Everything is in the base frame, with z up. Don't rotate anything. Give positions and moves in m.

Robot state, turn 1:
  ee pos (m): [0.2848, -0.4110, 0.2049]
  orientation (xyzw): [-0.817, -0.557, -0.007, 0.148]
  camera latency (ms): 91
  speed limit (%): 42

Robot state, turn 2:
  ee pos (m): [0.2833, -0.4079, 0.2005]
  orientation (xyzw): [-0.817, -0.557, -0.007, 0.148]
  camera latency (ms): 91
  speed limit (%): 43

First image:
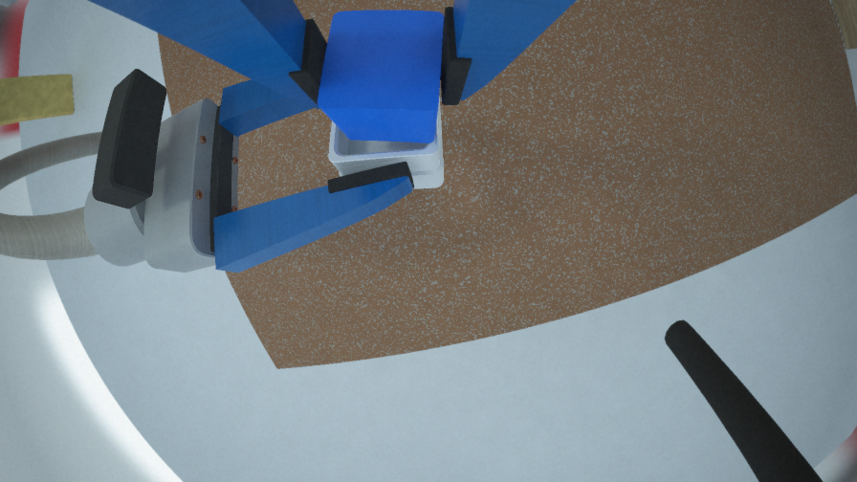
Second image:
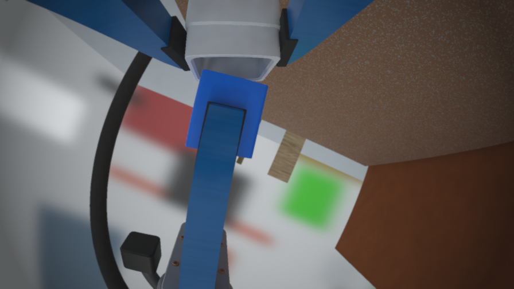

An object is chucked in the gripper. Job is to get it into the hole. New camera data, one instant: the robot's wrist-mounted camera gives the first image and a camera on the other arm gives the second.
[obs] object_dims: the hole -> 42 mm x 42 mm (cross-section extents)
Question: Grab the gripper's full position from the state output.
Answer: [0.2833, -0.4079, 0.2005]
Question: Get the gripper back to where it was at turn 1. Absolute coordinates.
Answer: [0.2848, -0.4110, 0.2049]
